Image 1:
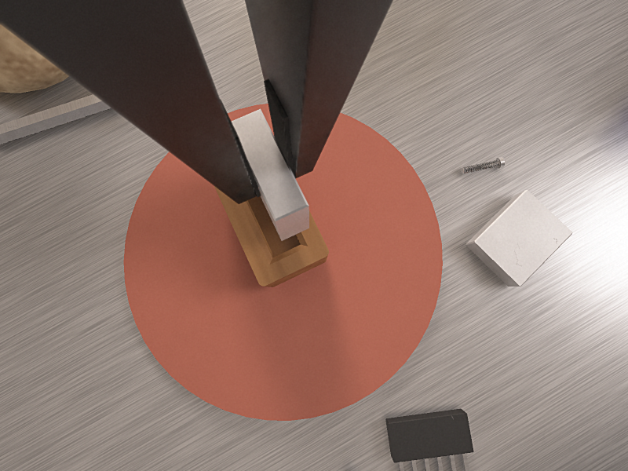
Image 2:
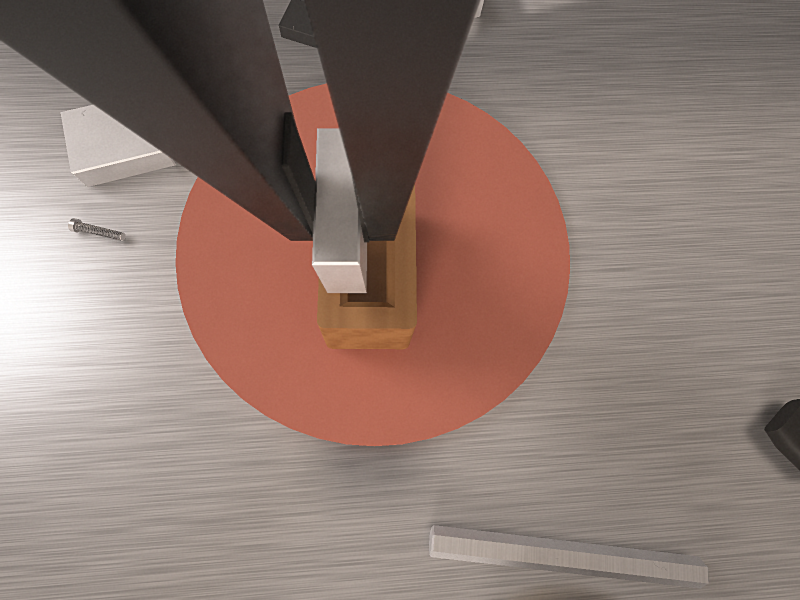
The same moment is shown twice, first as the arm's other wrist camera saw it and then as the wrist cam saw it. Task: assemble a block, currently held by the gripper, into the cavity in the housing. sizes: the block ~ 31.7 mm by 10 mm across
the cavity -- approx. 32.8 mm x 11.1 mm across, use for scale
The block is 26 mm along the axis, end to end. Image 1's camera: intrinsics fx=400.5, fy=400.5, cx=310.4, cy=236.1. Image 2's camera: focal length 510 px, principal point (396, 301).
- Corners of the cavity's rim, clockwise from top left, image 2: (350, 192), (388, 192), (387, 300), (347, 299)
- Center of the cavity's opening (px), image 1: (266, 209)
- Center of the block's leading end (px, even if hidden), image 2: (348, 234)
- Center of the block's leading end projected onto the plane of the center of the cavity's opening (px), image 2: (349, 248)
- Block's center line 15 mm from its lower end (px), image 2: (342, 212)
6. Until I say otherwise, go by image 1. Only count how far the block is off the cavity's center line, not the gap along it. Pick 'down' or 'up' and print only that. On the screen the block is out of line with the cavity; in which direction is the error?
up
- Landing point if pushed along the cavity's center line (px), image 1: (278, 199)
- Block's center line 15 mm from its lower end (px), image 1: (271, 176)
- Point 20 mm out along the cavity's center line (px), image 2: (367, 212)
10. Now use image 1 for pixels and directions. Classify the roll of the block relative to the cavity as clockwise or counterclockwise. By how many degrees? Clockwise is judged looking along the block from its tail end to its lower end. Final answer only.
0°
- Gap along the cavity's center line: 9.7 mm
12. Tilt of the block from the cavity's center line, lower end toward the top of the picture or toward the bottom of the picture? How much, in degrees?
5° down
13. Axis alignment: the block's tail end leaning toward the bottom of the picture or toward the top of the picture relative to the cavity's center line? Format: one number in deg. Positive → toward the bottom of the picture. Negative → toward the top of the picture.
-5
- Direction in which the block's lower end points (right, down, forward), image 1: [0.00, 0.22, 0.98]
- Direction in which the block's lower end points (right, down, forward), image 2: [0.00, 0.22, 0.98]
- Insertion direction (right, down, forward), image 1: [0.01, 0.14, 0.99]
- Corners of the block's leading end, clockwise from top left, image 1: (244, 159), (268, 149), (307, 227), (282, 239)
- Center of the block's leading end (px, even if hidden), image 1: (275, 193)
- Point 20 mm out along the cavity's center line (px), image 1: (258, 196)
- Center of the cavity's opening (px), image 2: (368, 244)
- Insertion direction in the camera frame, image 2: [-0.05, 0.28, 0.96]
